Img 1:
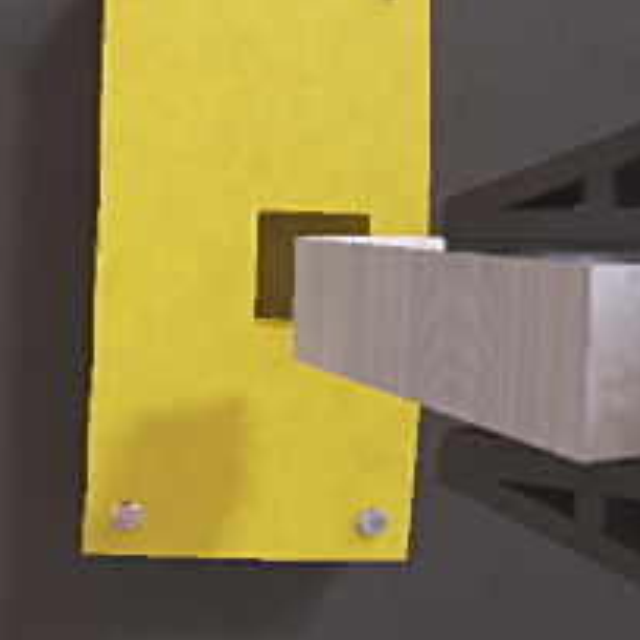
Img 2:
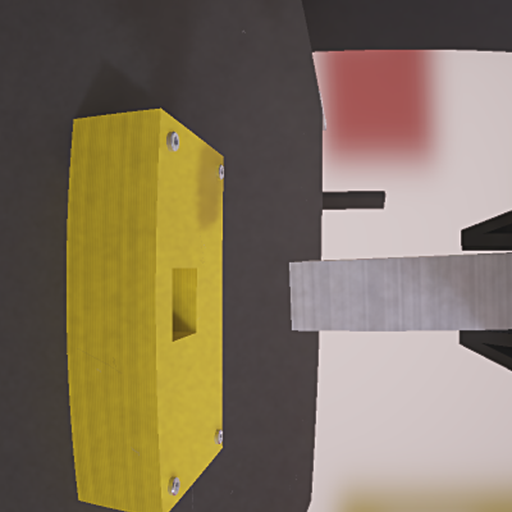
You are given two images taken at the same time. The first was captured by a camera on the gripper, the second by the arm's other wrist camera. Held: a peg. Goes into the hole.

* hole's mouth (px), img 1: (312, 270)
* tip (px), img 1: (349, 296)
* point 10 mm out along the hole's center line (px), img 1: (328, 271)
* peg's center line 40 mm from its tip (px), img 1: (553, 338)
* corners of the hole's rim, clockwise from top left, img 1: (258, 209), (370, 214), (365, 330), (253, 326)
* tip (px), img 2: (302, 293)
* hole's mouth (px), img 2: (185, 302)
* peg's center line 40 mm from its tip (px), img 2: (497, 288)
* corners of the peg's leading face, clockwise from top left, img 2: (289, 262), (310, 260), (313, 320), (291, 330)
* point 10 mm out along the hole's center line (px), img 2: (228, 304)
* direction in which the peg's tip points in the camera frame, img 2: [-0.91, 0.04, 0.41]
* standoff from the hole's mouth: 26 mm
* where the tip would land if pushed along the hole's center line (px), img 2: (186, 291)
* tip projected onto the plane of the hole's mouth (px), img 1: (306, 288)

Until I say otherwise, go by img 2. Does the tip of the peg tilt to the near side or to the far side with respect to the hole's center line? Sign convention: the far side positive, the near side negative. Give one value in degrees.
13

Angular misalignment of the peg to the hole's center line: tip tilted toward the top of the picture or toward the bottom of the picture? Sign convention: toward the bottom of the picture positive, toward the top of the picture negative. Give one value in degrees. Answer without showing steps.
1

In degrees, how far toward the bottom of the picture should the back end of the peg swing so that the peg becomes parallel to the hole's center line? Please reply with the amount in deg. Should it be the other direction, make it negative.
1
